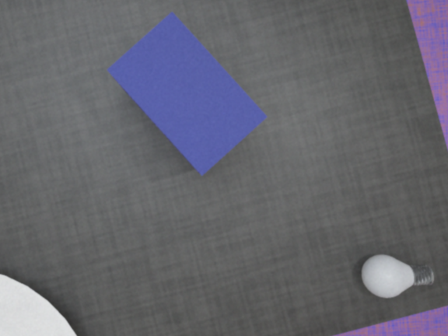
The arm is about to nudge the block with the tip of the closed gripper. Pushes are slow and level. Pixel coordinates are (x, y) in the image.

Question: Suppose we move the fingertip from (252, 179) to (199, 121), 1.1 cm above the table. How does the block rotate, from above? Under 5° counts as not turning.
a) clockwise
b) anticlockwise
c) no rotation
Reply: c
